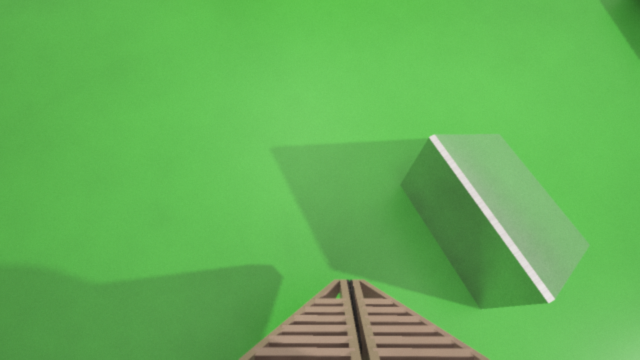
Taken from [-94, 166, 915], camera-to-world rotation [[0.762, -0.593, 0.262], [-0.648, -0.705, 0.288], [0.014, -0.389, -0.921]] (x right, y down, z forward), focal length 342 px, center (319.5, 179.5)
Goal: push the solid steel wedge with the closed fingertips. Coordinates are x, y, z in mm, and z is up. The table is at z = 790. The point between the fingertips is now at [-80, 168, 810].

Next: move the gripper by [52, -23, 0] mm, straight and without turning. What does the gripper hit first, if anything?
The solid steel wedge
